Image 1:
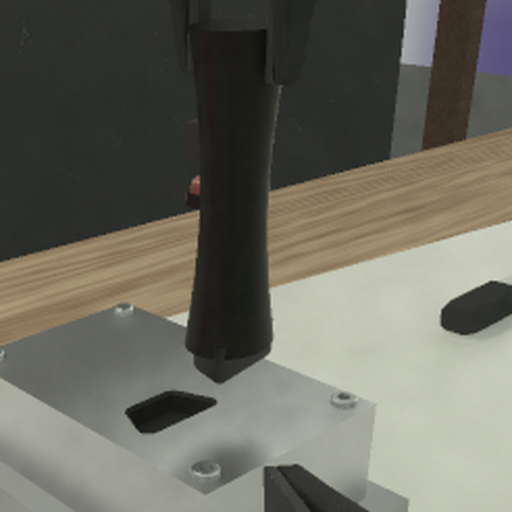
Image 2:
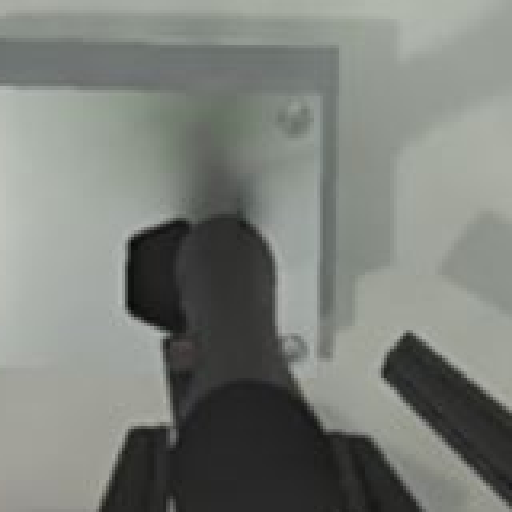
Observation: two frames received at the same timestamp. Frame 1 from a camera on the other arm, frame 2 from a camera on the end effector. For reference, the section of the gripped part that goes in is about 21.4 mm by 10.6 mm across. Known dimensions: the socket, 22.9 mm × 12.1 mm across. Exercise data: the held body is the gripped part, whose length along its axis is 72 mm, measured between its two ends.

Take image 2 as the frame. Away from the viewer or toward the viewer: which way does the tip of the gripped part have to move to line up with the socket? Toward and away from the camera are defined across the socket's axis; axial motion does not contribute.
Away
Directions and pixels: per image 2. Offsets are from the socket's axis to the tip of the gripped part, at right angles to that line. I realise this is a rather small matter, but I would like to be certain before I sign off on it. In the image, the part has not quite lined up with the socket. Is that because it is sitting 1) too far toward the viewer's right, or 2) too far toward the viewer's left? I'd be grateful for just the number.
1
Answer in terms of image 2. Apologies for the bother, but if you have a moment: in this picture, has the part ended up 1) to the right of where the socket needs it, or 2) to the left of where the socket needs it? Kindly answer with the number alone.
1
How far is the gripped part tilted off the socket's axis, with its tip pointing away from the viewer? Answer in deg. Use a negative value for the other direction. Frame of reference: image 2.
0
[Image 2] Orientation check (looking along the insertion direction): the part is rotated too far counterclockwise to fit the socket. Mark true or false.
True
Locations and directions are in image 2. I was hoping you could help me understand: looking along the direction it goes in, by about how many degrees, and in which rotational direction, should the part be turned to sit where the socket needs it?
9° clockwise
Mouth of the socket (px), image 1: (166, 409)
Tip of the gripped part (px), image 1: (228, 362)
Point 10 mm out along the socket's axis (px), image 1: (166, 371)
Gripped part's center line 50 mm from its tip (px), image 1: (236, 141)
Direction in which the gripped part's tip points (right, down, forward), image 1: [0.03, 0.88, 0.48]
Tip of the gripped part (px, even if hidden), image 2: (224, 265)
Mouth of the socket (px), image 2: (158, 276)
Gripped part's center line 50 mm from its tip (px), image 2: (241, 388)
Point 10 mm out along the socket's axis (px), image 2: (156, 294)
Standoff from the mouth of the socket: 14.4 mm
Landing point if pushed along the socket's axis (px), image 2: (222, 243)
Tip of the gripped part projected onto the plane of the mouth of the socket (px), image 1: (226, 417)
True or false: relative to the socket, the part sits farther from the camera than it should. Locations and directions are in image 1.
False
